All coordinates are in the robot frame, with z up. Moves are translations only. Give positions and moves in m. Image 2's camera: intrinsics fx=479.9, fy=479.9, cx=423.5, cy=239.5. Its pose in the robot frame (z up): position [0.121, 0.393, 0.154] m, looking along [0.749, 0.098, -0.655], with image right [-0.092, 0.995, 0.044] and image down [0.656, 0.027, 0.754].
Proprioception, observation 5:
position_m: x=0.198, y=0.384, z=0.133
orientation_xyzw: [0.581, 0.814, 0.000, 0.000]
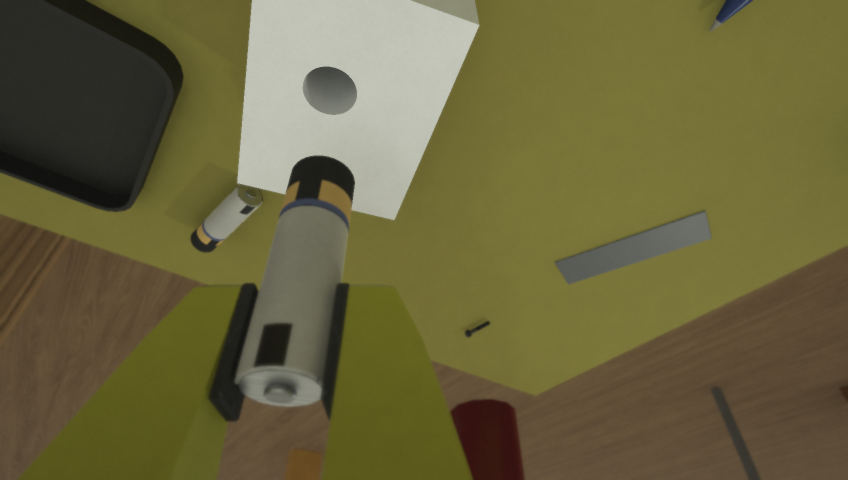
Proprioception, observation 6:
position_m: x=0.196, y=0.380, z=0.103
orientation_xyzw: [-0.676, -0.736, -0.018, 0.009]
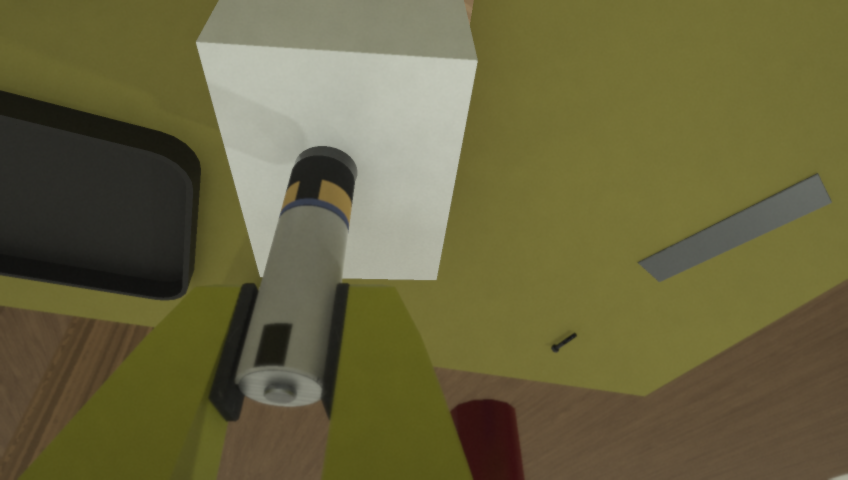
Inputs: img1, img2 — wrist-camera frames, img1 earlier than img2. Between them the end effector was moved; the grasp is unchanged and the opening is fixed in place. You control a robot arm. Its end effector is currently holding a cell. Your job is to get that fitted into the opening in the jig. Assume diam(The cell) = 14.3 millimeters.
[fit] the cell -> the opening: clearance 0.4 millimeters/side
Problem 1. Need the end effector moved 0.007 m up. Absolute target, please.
x=0.196, y=0.380, z=0.110
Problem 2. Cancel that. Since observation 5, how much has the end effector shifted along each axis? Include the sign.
x=-0.002, y=-0.004, z=-0.030
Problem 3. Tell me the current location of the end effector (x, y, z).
x=0.196, y=0.380, z=0.103
